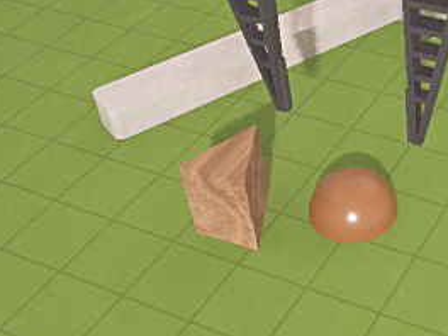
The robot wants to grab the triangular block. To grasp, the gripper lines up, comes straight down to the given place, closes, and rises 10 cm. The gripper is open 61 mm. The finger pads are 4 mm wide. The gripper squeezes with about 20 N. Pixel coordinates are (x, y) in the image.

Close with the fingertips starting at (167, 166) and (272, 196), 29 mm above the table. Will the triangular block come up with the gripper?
Yes.
